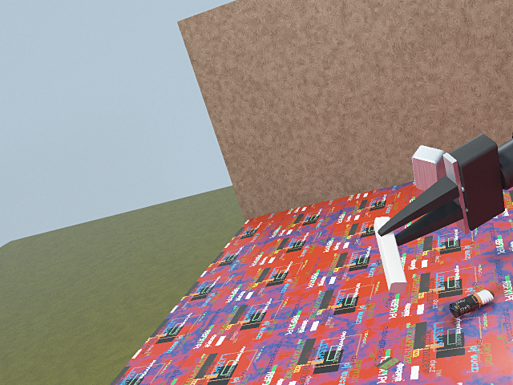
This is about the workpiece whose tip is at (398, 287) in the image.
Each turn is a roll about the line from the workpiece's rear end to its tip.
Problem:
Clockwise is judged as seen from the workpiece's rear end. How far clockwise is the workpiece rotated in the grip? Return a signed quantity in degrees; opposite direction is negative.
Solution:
-19.9
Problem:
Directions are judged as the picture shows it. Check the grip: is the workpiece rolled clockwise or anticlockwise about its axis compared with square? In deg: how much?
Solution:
clockwise, 19.9°
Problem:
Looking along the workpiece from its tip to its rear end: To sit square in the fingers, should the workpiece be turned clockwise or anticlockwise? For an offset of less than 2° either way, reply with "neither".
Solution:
anticlockwise
